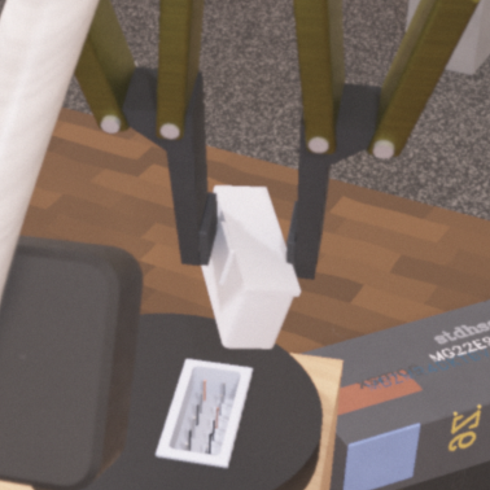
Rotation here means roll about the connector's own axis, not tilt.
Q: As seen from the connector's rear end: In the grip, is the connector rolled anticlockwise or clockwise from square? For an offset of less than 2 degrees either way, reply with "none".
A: anticlockwise
